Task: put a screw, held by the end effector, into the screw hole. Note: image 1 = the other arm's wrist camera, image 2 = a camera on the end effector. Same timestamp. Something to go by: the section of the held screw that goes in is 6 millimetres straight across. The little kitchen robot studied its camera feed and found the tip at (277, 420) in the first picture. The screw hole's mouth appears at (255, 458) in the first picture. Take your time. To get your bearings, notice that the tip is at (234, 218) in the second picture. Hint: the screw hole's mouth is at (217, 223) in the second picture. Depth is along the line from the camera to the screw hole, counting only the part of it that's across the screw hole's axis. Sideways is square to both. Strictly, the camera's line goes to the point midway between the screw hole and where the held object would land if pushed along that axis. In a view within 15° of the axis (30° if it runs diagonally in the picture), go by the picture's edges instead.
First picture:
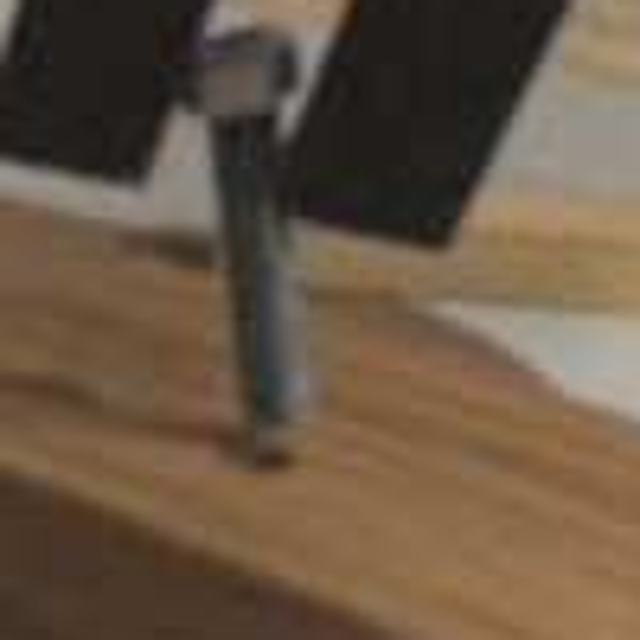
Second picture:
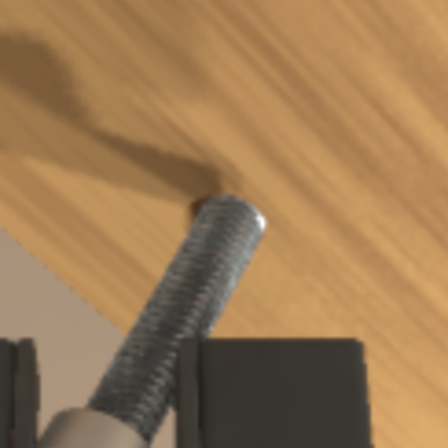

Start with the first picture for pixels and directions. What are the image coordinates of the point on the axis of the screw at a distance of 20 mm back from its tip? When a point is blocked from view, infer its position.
(251, 192)
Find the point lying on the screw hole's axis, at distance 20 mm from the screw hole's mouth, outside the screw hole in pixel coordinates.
(295, 224)
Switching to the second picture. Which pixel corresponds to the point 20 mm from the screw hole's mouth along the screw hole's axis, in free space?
(190, 388)
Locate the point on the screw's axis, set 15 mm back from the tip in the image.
(170, 333)
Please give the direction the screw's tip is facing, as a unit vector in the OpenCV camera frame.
[0.42, -0.63, 0.66]
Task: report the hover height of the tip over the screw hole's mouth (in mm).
2.4
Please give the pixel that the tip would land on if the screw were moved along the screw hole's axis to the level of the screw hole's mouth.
(237, 200)
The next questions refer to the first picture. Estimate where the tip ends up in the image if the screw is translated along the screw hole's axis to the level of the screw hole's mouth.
(272, 446)
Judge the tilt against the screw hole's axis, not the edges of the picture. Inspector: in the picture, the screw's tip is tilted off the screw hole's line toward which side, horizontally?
Right
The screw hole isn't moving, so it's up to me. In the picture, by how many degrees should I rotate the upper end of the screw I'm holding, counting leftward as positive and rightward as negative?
-15°
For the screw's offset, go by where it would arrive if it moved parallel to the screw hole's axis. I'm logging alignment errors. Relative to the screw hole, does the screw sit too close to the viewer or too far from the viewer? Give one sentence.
It sits too far from the viewer.
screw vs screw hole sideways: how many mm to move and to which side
1.2 mm, left
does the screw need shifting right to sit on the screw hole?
no
